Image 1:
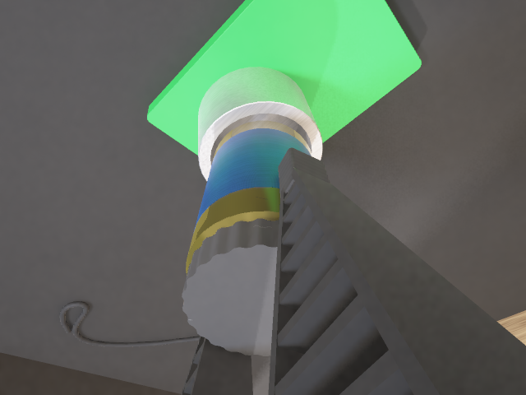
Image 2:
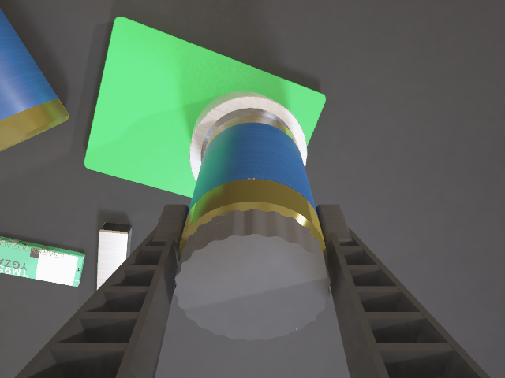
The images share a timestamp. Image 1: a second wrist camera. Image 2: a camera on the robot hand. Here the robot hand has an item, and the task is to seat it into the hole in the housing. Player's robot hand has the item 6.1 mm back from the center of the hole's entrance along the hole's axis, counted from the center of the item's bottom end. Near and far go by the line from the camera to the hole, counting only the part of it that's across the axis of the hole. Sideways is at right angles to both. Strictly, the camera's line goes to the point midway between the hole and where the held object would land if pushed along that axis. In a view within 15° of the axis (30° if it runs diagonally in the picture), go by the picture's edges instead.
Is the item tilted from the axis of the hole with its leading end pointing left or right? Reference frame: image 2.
right
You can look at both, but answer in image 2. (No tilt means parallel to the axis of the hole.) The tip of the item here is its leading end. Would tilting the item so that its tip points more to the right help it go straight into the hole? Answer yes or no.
no
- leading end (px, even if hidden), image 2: (252, 159)
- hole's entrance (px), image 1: (261, 158)
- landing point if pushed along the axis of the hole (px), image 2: (251, 156)
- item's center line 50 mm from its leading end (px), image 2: (252, 213)
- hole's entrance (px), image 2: (249, 157)
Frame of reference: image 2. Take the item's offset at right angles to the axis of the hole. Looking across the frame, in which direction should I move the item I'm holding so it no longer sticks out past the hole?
To the left.
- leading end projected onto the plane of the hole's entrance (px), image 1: (261, 159)
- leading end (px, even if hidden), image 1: (263, 166)
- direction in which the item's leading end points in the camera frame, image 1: [0.00, -0.54, 0.84]
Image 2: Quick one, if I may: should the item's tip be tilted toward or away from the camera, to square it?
Away
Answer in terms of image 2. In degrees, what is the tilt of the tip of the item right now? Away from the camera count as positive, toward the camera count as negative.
-8.3°
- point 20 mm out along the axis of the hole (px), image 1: (267, 183)
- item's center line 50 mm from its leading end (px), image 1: (263, 223)
